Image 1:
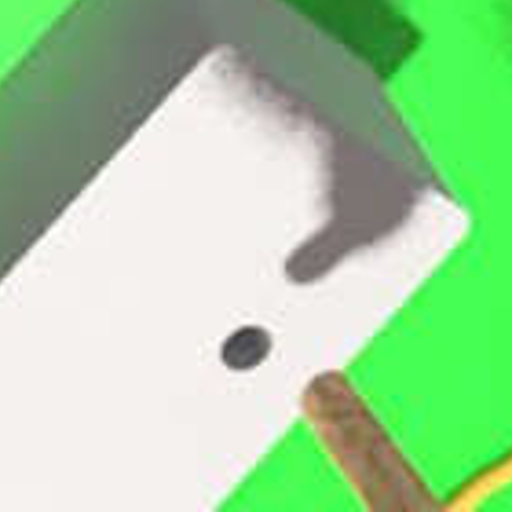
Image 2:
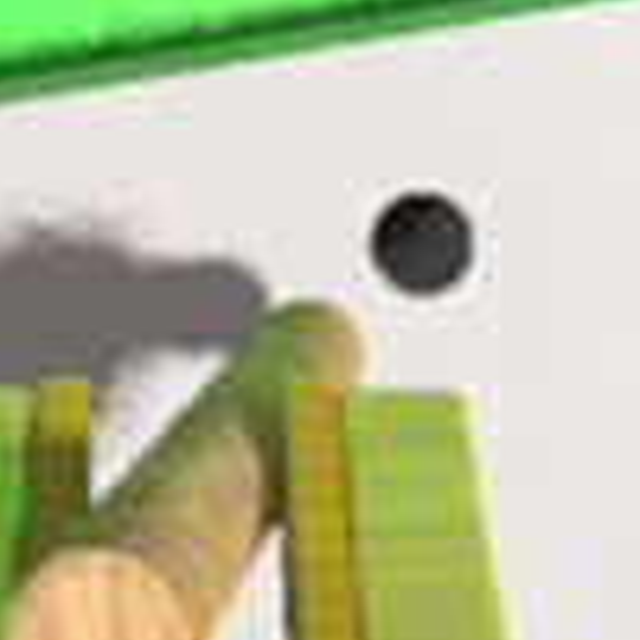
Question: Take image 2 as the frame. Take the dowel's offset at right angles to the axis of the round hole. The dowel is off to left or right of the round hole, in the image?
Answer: Left

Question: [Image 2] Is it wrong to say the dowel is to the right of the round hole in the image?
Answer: Yes

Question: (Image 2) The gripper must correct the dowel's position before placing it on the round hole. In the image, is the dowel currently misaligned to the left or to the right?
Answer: To the left

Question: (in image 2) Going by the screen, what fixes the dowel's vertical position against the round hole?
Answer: Bring it higher

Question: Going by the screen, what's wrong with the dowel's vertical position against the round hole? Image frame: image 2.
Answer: It's low

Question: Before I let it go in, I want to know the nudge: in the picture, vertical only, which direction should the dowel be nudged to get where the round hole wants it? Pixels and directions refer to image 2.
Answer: Up

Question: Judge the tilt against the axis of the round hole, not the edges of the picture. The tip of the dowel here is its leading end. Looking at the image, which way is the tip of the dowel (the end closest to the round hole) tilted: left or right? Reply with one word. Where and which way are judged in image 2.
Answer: right

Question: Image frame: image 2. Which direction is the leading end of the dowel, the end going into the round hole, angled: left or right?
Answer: right
